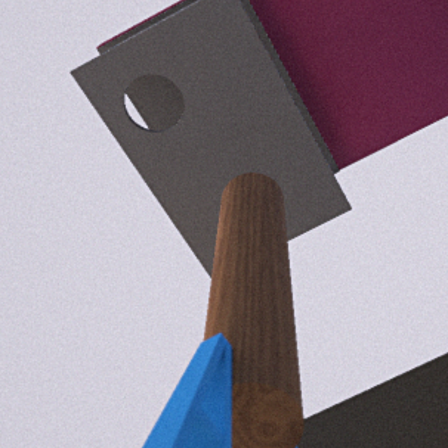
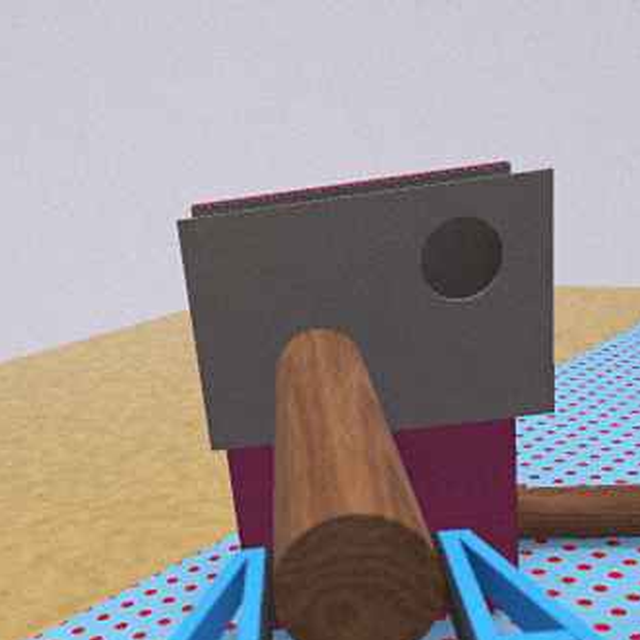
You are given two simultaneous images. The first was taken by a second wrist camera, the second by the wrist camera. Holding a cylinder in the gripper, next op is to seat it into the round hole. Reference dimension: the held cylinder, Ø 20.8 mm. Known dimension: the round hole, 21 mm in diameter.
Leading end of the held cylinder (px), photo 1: (252, 201)
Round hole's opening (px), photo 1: (154, 103)
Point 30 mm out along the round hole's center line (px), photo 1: (140, 129)
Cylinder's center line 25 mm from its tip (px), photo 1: (252, 234)
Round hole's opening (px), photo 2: (462, 259)
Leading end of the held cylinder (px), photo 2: (319, 372)
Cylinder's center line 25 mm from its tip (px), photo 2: (325, 402)
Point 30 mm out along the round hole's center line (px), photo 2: (488, 276)
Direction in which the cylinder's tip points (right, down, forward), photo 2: [0.05, -0.36, 0.93]
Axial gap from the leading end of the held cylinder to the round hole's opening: 28 mm
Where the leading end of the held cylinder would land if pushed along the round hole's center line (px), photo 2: (315, 346)
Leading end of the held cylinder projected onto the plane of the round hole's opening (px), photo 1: (253, 172)
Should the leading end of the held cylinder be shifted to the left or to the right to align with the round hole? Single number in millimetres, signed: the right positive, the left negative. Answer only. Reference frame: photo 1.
-40
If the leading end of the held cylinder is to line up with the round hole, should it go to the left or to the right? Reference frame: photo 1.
Left
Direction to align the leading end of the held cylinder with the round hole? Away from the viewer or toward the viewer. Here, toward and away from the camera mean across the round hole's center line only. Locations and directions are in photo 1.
Toward
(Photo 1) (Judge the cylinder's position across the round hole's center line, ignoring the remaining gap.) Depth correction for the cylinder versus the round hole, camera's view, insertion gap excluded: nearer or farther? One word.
nearer
